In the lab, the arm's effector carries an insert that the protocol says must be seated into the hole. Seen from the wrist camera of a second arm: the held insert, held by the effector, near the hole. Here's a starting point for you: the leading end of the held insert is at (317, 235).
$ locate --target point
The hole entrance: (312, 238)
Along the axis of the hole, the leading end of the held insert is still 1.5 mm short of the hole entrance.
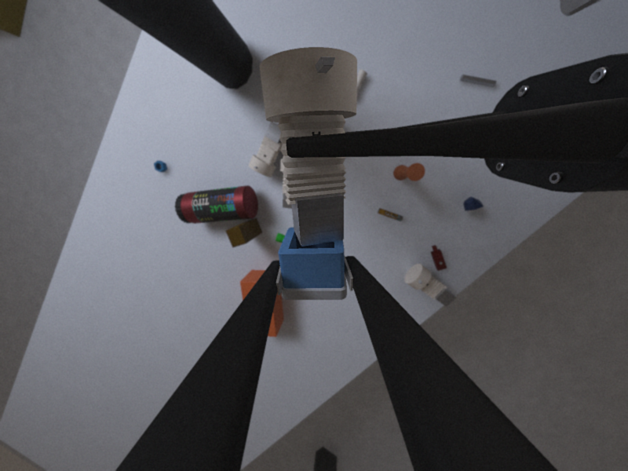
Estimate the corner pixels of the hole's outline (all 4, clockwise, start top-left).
(294, 230), (333, 228), (334, 247), (288, 248)

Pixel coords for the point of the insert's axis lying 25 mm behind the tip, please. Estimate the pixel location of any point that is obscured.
(315, 194)

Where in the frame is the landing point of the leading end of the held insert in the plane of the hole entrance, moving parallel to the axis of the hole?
(317, 238)

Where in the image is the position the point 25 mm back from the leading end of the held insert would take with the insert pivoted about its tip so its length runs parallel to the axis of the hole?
(315, 194)

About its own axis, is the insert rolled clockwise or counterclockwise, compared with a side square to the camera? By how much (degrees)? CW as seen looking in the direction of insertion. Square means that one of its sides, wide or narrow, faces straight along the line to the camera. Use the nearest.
13° counterclockwise

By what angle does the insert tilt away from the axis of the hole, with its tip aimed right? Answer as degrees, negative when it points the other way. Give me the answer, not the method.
0

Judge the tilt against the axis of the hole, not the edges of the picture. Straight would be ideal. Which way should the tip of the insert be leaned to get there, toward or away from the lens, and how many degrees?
Away from the lens, 3°

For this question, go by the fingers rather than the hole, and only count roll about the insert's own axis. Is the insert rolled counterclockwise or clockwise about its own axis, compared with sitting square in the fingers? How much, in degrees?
17° counterclockwise

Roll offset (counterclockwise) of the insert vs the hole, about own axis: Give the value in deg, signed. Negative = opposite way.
17

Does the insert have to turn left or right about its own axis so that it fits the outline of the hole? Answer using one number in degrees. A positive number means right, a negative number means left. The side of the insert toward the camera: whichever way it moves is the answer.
-17
